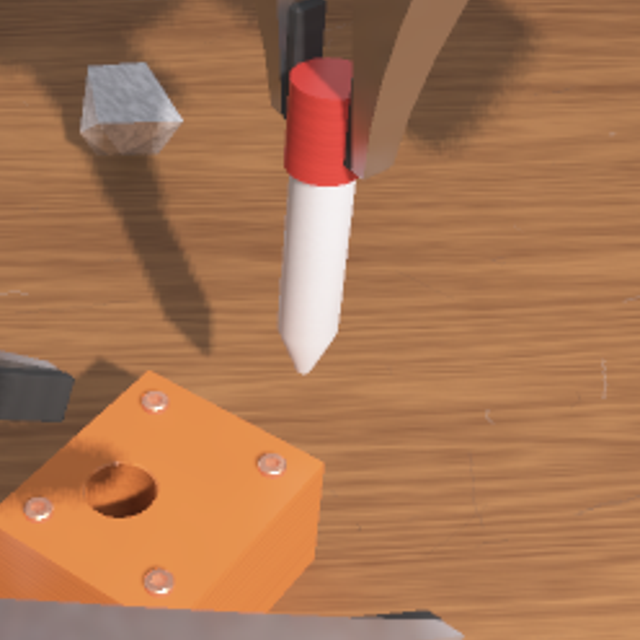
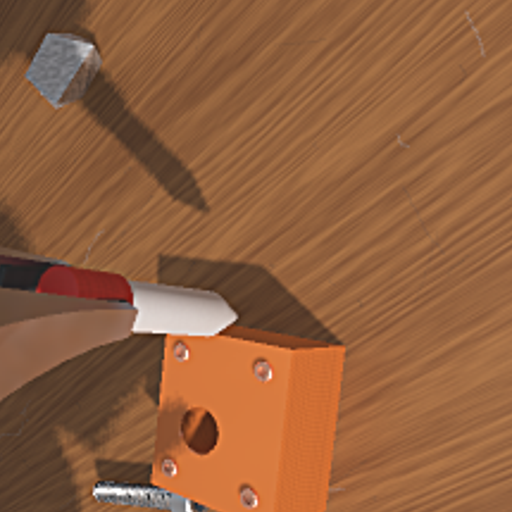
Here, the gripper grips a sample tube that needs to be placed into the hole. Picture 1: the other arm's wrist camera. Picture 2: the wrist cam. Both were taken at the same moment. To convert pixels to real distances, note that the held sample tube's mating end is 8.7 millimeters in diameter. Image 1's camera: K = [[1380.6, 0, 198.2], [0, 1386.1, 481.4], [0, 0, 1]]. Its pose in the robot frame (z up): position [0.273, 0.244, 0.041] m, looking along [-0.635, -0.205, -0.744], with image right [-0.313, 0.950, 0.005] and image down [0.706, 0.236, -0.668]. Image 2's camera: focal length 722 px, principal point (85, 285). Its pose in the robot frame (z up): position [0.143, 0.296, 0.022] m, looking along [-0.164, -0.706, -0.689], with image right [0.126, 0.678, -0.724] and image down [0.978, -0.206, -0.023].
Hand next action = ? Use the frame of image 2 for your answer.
Swing the sample tube's tail end 4 degrees toward the bottom of the picture, pivoting on its tip. Move the sample tube 22.8 mm toward the bottom of the picture and 19.8 mm to the far side. Then push it straight in.
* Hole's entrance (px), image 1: (120, 489)
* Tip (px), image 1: (303, 369)
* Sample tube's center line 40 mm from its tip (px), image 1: (327, 121)
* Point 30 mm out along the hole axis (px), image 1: (112, 332)
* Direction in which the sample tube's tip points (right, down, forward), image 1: [-0.02, 0.71, 0.70]
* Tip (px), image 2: (232, 316)
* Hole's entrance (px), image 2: (198, 430)
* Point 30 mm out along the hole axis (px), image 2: (102, 448)
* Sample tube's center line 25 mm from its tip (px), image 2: (147, 307)
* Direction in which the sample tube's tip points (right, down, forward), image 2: [0.73, 0.09, 0.68]
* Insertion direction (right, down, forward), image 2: [0.72, 0.02, 0.69]
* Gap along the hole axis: 9.8 mm
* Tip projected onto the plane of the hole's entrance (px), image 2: (259, 315)
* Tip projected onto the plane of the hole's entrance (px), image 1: (299, 416)
